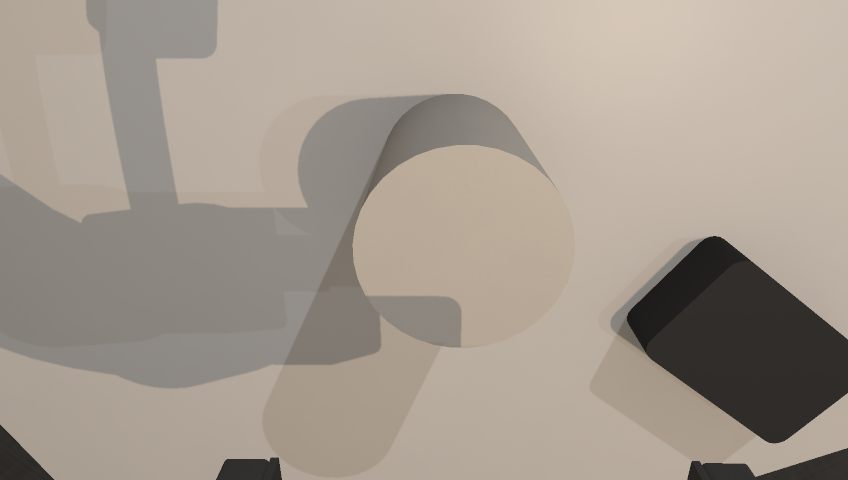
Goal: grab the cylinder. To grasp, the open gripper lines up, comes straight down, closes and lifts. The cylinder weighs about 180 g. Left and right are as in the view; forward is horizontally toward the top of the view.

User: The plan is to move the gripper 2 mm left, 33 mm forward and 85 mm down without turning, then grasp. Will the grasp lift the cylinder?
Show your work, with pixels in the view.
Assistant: Open fingertips: [331, 199] and [591, 198]
Their height above the table: 36 mm
Way in: clear.
The fingers overlap it by 47 mm from their tips.
Width at the pads: 55 mm
Once gripped, the pads press on it head-on.
Weight: about 180 g
Center of mass: [457, 201], 1 mm horizontally from the middle of where it's gripped
The pads can hold that.
Answer: Yes.

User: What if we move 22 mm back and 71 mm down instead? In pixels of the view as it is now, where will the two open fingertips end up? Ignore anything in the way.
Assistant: [340, 362] and [588, 364]
